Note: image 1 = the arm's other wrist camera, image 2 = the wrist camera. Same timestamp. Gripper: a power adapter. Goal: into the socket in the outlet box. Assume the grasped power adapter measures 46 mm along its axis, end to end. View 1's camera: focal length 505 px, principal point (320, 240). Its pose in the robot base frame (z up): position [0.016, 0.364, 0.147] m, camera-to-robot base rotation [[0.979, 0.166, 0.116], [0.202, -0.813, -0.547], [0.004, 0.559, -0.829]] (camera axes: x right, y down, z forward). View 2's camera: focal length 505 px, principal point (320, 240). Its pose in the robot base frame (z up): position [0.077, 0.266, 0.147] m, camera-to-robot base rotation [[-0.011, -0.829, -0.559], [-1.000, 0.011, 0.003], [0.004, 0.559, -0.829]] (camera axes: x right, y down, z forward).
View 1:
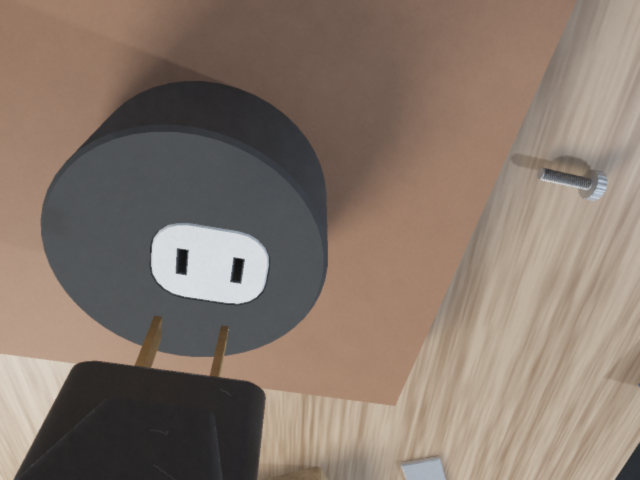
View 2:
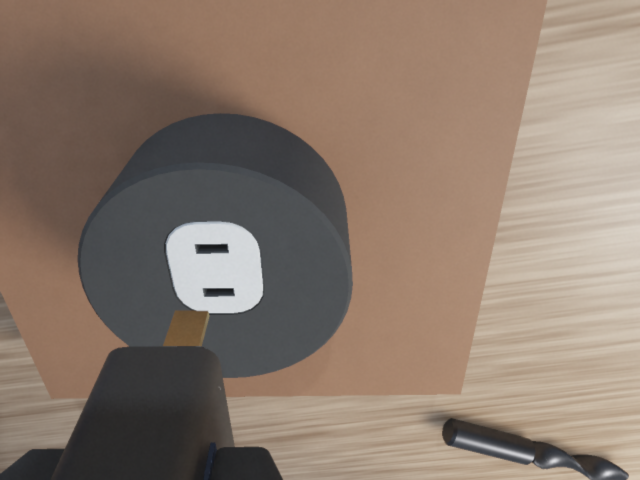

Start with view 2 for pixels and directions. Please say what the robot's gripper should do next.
It's lined up and straight, so guide it straight in.
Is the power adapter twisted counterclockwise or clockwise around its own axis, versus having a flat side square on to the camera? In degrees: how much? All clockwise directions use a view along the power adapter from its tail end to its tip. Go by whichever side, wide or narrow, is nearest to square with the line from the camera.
19.1° counterclockwise
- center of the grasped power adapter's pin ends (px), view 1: (191, 331)
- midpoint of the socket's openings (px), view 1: (209, 266)
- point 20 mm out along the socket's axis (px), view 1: (191, 327)
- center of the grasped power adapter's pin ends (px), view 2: (197, 336)
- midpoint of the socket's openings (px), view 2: (215, 271)
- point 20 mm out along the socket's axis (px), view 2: (198, 332)
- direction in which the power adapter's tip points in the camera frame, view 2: [0.00, -0.56, 0.83]
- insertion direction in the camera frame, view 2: [0.00, -0.56, 0.83]
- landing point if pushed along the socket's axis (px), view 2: (215, 271)
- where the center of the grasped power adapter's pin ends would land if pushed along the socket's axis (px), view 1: (210, 266)
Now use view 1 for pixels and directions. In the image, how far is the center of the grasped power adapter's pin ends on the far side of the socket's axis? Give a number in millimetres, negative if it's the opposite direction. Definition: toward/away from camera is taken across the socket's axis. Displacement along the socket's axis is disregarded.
0.0
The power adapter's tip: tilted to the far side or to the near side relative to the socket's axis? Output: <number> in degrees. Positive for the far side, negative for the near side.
0.0
